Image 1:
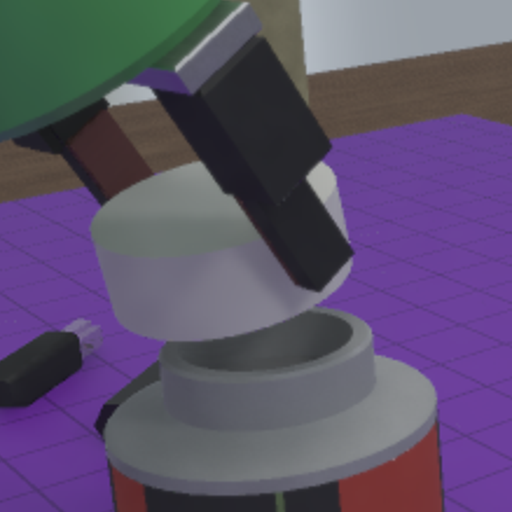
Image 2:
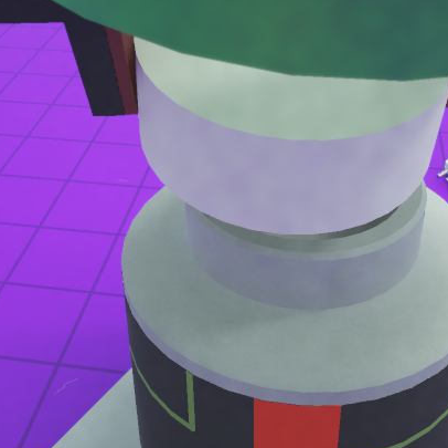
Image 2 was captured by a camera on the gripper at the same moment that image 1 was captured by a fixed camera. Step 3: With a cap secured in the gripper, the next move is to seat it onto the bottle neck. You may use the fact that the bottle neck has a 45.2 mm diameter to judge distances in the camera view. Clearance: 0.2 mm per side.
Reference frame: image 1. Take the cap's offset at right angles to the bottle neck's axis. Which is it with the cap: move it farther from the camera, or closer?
Move it closer to the camera, 1.5 mm.

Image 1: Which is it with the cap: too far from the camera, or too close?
Too far from the camera, 1.5 mm.

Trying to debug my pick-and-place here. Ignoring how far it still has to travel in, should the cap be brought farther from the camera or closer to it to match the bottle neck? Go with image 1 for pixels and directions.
Closer

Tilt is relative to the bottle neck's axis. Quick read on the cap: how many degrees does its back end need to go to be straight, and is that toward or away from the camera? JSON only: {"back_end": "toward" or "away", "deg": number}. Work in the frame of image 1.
{"back_end": "away", "deg": 7.8}

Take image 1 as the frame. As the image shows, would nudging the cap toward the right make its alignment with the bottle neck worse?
No

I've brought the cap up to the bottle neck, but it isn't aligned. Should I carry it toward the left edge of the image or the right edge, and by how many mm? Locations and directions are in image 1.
The right edge, 5.2 mm

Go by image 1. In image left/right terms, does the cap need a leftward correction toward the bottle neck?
No

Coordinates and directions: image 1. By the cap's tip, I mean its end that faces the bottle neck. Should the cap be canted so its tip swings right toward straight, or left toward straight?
Left

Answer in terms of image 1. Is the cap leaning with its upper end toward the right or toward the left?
Its upper end is leaning toward the left.
